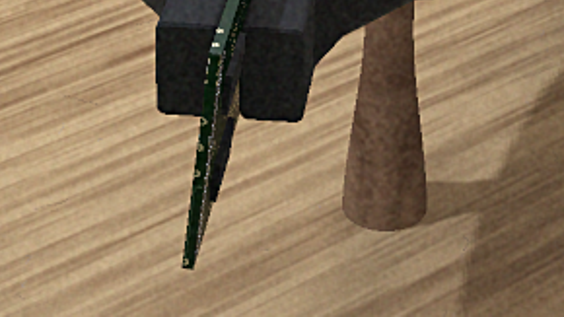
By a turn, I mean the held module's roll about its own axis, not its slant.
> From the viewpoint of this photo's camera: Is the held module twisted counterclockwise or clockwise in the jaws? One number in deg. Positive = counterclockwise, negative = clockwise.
-7

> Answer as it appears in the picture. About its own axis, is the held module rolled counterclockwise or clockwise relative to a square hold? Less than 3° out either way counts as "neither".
clockwise

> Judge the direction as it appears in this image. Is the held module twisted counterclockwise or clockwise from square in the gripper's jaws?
clockwise

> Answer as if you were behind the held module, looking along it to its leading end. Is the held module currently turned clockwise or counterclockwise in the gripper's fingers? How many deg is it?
counterclockwise, 7°
